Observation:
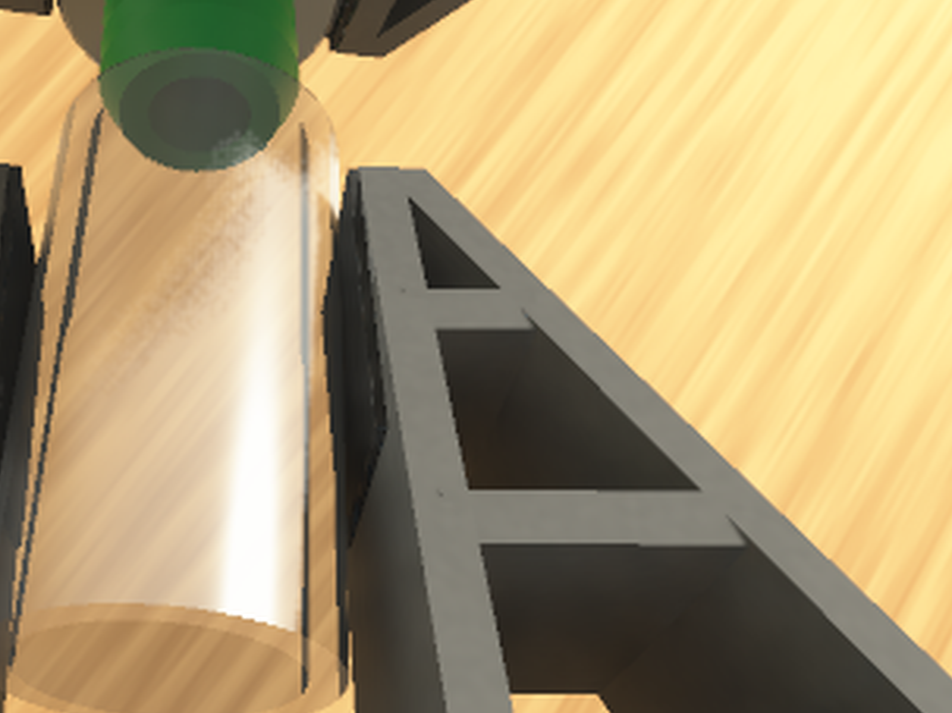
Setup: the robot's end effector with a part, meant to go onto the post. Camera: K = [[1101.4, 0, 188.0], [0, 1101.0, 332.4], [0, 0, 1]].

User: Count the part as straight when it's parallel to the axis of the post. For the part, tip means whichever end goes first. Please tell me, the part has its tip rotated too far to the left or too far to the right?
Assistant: Too far to the right.

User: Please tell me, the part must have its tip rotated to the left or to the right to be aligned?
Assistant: To the left.
